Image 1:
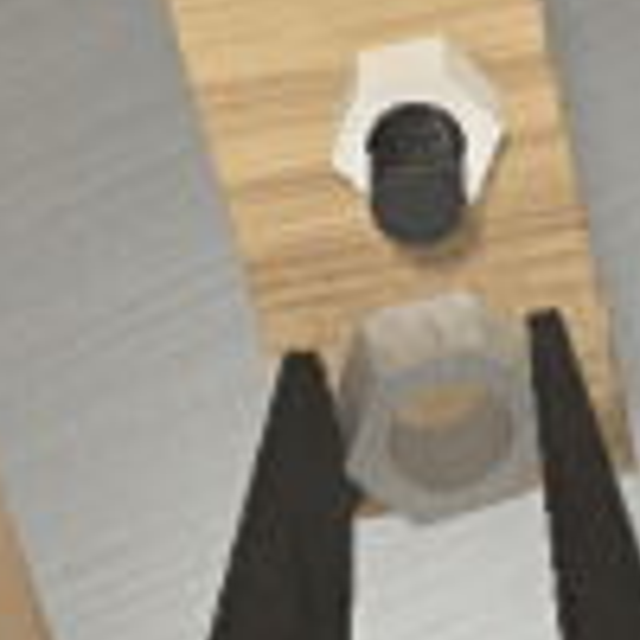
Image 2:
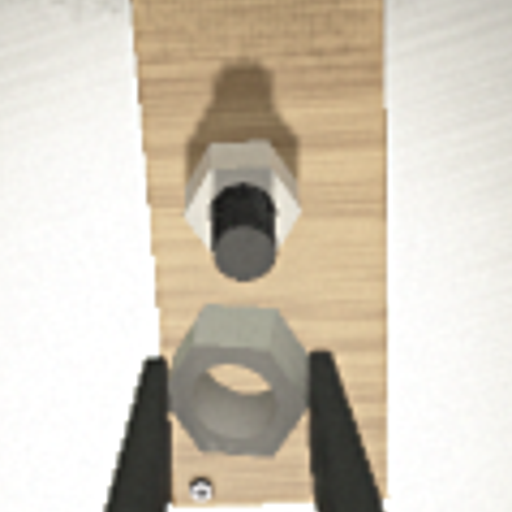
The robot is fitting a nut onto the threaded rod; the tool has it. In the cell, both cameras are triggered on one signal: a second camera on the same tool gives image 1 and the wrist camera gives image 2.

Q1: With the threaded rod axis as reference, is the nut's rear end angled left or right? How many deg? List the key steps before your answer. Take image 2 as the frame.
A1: Leading end at (244, 357)
10 mm back along its center line: (231, 410)
If it were straight, that would be at (246, 410)
The difference has a component of 14.9 px left
At about 8.24 px/mm, that's 14.9 / 8.24 = 1.8 mm
Its rear end leans asin(1.8 / 10) = 10° that way, so its leading end points right
Final answer: Left, 10°
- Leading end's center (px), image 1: (431, 374)
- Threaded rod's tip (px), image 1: (417, 208)
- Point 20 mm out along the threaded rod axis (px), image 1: (420, 335)
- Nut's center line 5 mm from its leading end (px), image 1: (442, 411)
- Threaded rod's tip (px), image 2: (244, 254)
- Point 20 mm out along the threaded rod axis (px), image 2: (248, 340)
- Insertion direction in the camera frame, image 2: [0.00, -0.34, 0.94]
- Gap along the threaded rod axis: 24.5 mm
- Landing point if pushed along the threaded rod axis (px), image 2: (239, 250)
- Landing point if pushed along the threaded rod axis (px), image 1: (426, 212)
